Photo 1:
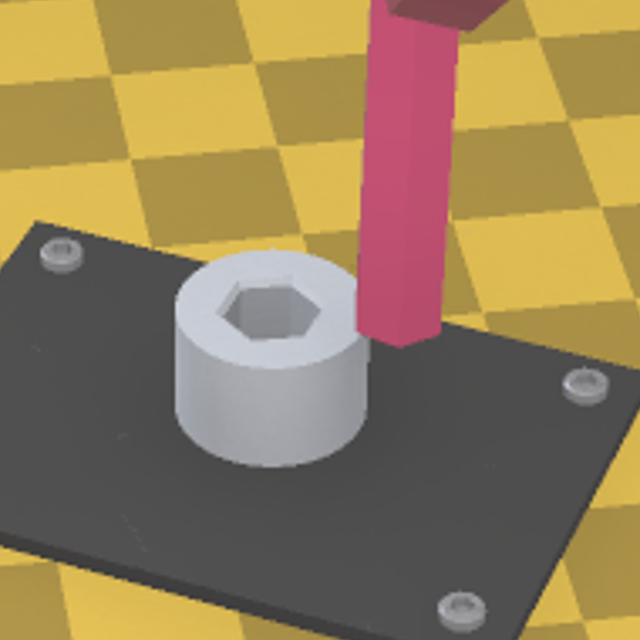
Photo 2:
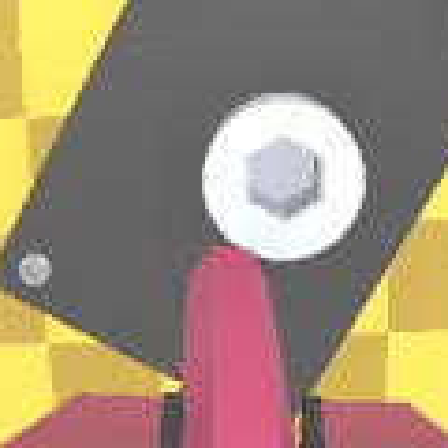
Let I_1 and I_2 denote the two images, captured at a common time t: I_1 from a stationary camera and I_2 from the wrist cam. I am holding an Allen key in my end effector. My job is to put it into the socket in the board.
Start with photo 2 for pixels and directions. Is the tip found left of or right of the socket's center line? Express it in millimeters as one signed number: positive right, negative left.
-6.8
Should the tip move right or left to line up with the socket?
right
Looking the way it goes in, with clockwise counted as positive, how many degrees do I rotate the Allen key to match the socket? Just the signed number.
+21.4
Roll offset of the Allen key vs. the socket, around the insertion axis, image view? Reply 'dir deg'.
ccw 21.4
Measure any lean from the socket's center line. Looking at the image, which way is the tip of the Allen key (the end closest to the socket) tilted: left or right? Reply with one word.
left
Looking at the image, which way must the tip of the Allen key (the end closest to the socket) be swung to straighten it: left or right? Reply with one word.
right
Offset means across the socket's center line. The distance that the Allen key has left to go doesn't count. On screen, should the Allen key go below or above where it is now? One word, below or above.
above
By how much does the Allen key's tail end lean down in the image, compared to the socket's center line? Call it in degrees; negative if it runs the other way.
1.3
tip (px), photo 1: (397,323)
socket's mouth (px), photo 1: (272,308)
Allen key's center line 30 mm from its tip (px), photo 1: (411,65)
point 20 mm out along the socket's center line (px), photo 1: (274,145)
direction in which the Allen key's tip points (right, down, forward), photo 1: [-0.01, 0.79, 0.61]
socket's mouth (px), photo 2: (283,181)
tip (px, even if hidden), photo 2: (228,279)
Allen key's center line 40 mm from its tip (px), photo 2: (236,426)
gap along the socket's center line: 2.1 mm
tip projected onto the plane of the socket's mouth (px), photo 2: (229,274)
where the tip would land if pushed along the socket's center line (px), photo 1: (396,340)
